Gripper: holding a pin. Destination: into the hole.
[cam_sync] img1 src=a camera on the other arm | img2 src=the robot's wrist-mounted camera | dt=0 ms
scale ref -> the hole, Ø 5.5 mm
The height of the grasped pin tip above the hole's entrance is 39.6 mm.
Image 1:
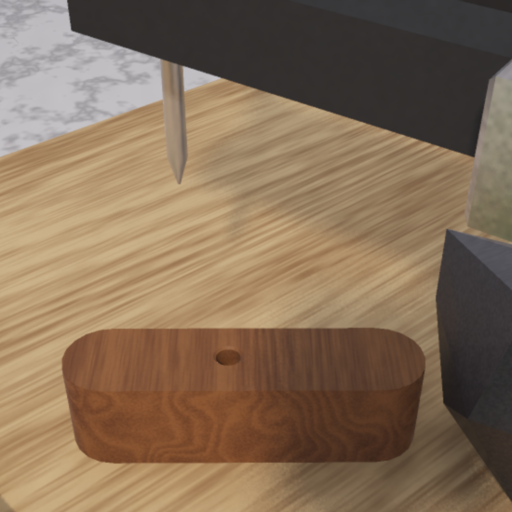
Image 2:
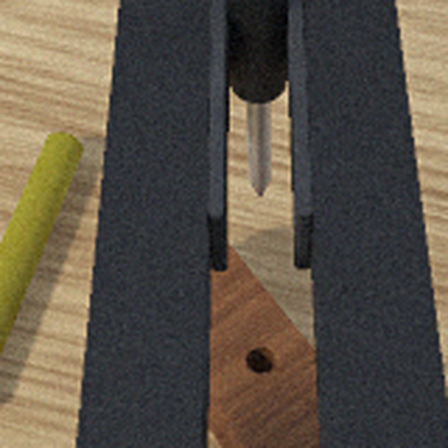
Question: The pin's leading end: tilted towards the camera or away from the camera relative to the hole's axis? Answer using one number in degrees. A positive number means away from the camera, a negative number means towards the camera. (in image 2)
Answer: 0.7
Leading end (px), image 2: [260, 196]
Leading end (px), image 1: [179, 183]
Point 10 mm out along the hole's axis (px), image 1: [227, 320]
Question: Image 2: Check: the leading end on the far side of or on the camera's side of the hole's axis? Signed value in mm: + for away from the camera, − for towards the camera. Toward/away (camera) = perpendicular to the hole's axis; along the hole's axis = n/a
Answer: 11
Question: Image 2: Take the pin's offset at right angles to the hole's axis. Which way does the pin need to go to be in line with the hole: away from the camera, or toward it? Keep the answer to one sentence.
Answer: It needs to go toward the camera.
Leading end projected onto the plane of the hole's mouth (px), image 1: [188, 338]
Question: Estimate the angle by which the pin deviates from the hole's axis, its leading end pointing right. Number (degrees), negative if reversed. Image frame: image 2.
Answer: 0.9
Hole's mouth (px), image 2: [261, 358]
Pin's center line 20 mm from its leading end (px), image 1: [173, 87]
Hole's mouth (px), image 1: [228, 355]
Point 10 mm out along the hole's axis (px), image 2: [261, 334]
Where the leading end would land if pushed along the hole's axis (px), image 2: [258, 308]
